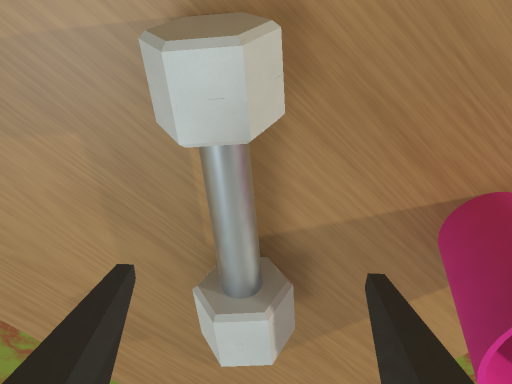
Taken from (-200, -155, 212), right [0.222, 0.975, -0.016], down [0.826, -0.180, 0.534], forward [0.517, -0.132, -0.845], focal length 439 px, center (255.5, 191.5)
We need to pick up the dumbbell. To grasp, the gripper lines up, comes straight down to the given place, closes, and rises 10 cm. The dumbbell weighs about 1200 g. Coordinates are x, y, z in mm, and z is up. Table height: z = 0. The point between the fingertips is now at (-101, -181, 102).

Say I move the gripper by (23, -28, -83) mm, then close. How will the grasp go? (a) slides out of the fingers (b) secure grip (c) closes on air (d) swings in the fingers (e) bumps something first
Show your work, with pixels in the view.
Open fingertips: (139, 203) and (286, 209)
Their height above the table: 20 mm
Way in: clear.
The fingers overlap it by 18 mm from their tips.
Width at the pads: 24 mm
Once gripped, the pads press on it about 5° from head-on.
Weight: about 1200 g
Center of mass: (232, 212), 1 mm horizontally from the middle of where it's gripped
The pads can hold that.
Answer: b
